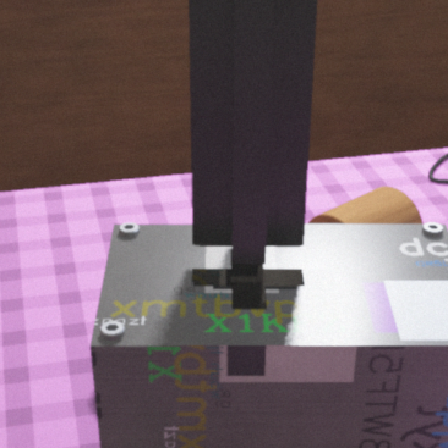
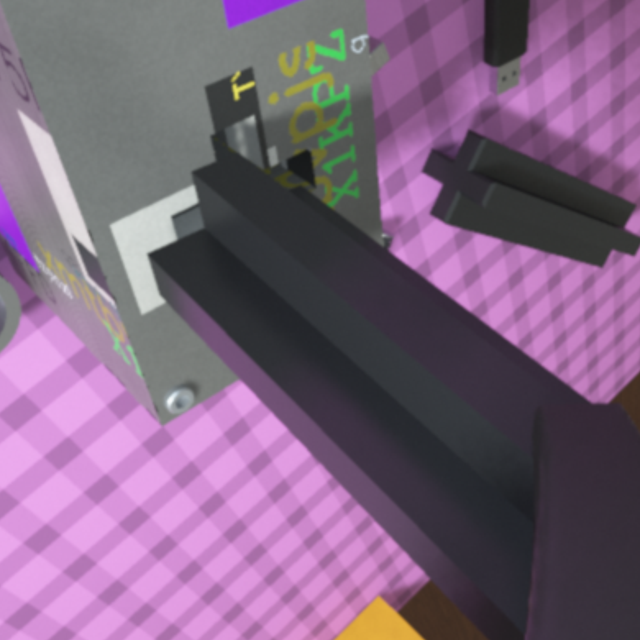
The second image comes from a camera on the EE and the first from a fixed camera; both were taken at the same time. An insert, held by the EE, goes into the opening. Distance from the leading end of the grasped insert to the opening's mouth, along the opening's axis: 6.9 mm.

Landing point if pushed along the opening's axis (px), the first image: (247, 260)
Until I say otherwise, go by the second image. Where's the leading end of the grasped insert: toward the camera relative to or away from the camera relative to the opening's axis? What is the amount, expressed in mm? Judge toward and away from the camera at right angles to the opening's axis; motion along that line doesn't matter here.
Toward, 5.4 mm
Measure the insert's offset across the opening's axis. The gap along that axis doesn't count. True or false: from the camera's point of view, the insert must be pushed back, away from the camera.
True
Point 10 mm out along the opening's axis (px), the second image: (277, 222)
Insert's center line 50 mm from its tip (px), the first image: (251, 78)
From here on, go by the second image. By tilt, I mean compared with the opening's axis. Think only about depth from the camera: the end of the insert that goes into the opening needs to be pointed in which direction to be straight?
Toward the camera
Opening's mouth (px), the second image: (248, 201)
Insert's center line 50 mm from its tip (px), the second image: (389, 377)
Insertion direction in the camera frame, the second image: [-0.66, -0.53, 0.53]
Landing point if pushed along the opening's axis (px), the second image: (208, 220)
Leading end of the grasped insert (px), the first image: (247, 241)
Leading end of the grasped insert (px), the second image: (228, 235)
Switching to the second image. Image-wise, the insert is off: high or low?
Low
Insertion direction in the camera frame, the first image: [-0.01, 0.83, 0.55]
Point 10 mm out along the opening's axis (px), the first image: (248, 248)
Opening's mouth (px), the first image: (247, 277)
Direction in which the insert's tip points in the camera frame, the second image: [-0.62, -0.55, 0.56]
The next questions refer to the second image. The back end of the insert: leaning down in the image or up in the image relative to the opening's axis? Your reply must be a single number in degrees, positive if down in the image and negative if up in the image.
+3
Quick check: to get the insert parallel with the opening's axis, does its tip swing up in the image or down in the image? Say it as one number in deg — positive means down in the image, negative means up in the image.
+3
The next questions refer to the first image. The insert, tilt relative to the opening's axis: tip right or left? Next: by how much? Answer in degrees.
0°
